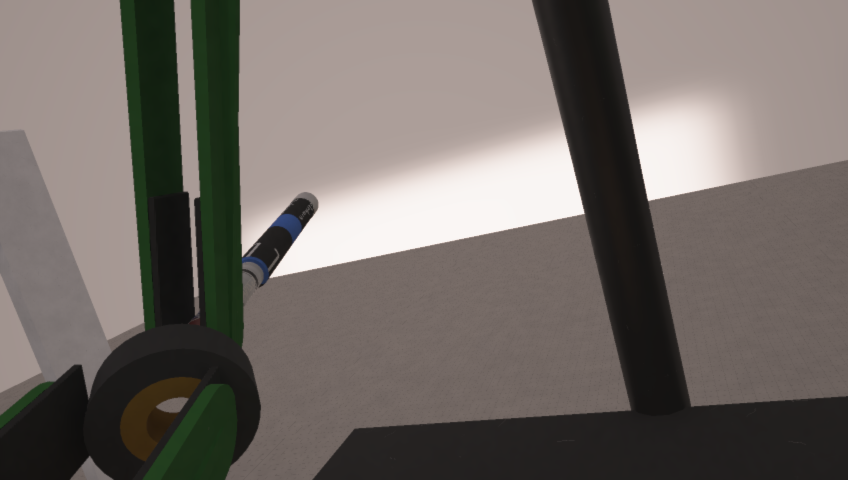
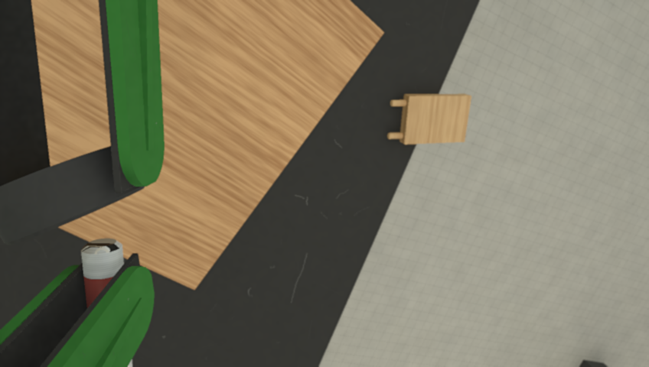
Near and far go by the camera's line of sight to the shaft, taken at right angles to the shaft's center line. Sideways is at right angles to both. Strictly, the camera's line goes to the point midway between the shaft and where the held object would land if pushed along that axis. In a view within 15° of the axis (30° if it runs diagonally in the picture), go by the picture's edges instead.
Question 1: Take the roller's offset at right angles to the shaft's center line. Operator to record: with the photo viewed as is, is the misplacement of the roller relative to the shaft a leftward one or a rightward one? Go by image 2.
Leftward
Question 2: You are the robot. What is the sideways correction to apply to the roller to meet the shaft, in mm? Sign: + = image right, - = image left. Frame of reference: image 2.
+4 mm
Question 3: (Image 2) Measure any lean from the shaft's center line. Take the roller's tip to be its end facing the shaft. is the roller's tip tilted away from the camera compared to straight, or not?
no
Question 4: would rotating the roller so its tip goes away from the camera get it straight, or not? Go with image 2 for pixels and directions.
yes
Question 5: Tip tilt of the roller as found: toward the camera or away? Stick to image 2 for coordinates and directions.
As found, the tip is tilted 12° toward the camera.
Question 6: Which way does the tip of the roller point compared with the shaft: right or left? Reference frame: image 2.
Right
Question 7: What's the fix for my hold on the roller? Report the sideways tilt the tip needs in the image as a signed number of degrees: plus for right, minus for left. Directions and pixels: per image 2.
-20°
